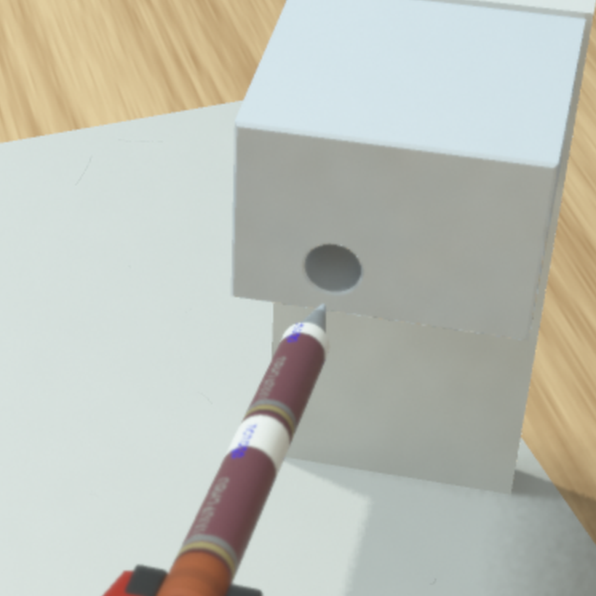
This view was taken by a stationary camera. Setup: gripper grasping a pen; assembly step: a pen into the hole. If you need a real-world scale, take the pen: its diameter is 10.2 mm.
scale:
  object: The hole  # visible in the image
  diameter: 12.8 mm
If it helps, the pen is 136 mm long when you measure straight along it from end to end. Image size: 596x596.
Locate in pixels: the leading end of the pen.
[323, 306]

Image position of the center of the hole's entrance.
[332, 269]

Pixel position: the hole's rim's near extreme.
[339, 247]

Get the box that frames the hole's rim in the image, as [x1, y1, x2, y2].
[304, 245, 360, 293]

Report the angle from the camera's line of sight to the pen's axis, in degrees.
23.0 deg

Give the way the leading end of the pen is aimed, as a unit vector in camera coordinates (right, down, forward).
[0.24, -0.46, 0.85]

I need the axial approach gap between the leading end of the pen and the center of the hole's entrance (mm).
8 mm

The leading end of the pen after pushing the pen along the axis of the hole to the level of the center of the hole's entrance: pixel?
[330, 284]

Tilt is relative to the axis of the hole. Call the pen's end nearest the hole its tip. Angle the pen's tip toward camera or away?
toward

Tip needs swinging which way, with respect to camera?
Toward the camera.

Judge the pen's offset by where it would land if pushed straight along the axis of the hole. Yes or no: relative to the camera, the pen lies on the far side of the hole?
Yes
